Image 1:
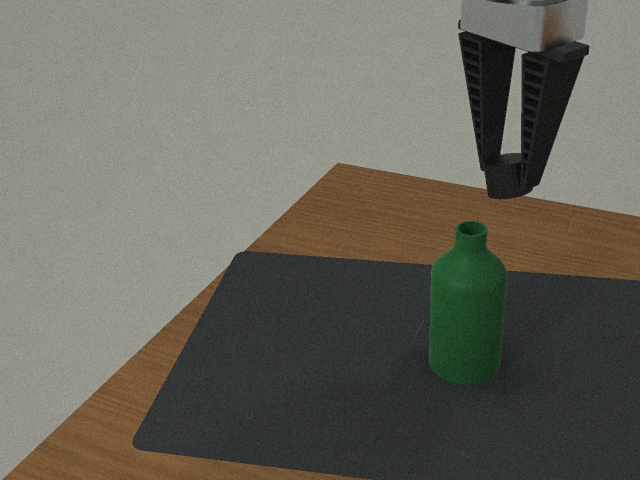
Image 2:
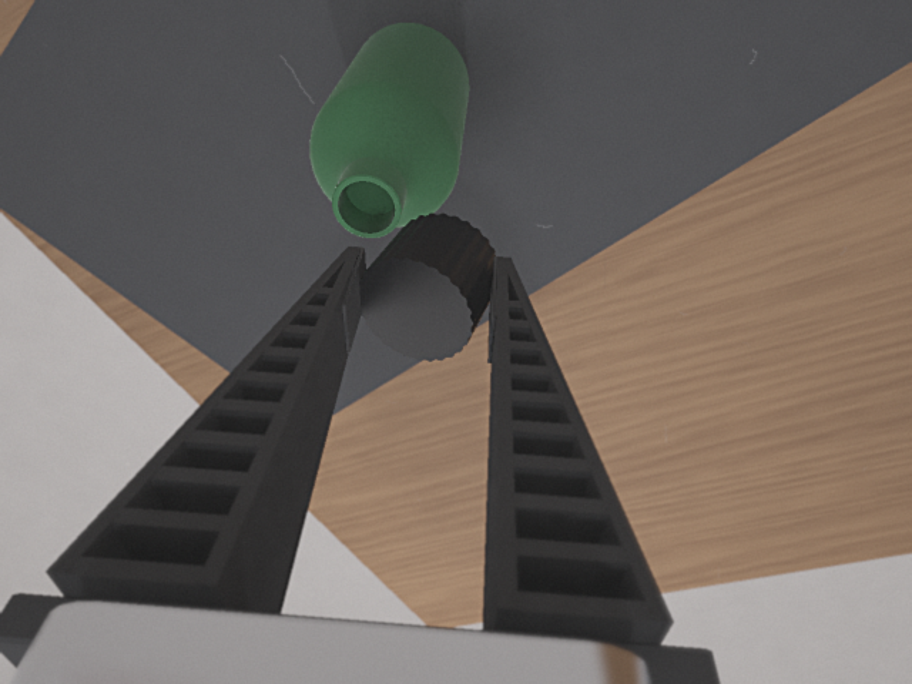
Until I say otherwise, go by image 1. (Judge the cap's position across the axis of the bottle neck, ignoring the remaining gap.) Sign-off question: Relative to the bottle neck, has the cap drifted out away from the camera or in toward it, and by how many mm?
In toward the camera, 15 mm
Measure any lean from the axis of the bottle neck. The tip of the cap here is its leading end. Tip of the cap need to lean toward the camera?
No
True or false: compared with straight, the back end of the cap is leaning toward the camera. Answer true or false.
false
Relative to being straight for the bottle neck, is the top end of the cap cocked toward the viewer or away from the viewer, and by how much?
Away from the viewer, 11.1°
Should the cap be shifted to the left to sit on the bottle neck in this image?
Yes
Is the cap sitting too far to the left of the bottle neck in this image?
No
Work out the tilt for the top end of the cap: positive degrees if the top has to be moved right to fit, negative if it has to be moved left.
+11.7°
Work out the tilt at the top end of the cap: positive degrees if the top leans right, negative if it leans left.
-11.7°
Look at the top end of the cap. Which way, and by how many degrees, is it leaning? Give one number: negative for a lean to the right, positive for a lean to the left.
+11.7°
